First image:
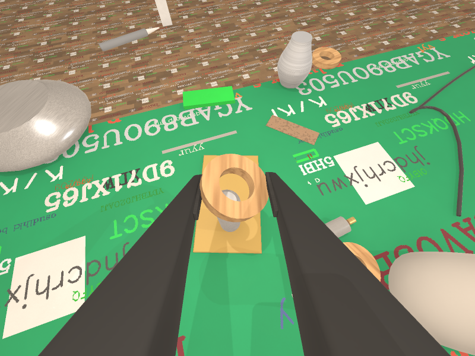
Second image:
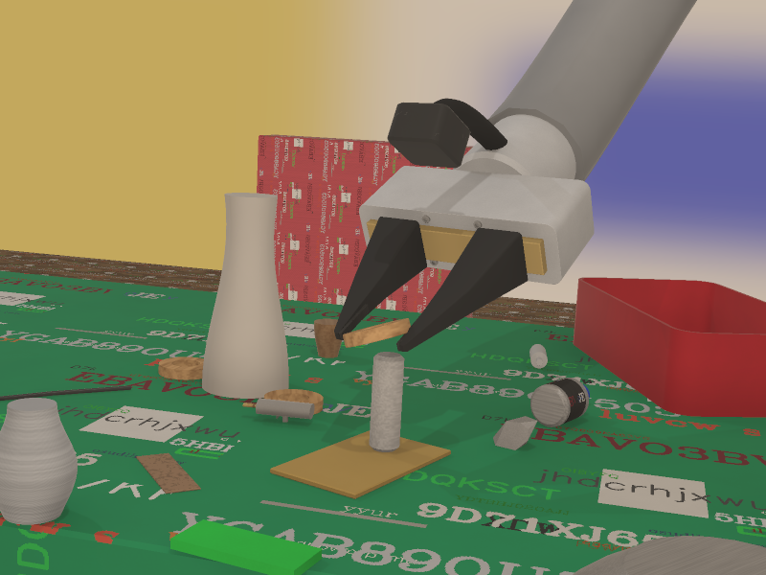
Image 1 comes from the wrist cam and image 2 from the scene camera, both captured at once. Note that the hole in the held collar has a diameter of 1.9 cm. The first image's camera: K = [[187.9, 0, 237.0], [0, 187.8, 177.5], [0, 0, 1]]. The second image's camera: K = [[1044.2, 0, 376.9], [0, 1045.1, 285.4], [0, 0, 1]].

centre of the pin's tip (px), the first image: (226, 201)
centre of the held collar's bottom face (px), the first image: (233, 189)
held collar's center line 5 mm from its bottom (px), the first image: (236, 185)
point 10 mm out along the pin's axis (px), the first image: (224, 195)
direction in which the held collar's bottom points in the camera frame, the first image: [-0.32, 0.44, 0.84]
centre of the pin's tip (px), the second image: (389, 354)
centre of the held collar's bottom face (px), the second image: (378, 339)
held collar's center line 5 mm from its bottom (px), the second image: (376, 330)
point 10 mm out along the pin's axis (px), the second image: (390, 336)
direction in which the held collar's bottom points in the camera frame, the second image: [0.24, 0.97, 0.00]
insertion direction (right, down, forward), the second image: [-0.05, 0.98, 0.17]
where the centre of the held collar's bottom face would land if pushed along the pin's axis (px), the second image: (378, 354)
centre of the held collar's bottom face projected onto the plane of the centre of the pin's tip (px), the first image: (233, 194)
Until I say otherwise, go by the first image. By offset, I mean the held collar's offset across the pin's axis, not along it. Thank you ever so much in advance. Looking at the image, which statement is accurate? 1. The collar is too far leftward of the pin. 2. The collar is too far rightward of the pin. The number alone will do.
2
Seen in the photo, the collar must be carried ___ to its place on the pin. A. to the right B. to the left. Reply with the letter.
B
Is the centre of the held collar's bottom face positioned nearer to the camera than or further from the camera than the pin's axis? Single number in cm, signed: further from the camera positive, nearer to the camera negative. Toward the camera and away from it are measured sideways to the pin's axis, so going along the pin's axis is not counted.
0.4
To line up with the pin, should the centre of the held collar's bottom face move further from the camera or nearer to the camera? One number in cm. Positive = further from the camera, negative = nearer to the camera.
-0.4
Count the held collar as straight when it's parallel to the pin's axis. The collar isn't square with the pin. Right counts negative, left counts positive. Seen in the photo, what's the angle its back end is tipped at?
-19°
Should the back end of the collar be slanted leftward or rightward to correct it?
It should be slanted leftward.
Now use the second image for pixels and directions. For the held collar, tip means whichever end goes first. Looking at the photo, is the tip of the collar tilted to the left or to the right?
To the right.
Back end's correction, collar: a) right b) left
a
